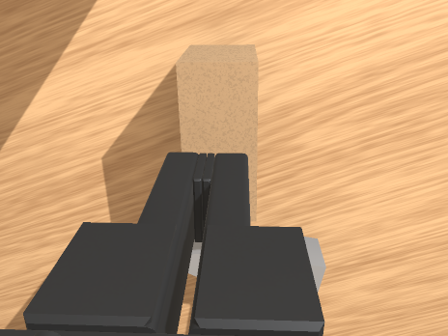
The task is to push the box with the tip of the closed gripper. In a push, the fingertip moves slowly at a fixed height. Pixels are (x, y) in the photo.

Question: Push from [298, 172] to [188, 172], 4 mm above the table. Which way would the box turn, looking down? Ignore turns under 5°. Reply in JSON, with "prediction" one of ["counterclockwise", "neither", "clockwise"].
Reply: {"prediction": "clockwise"}
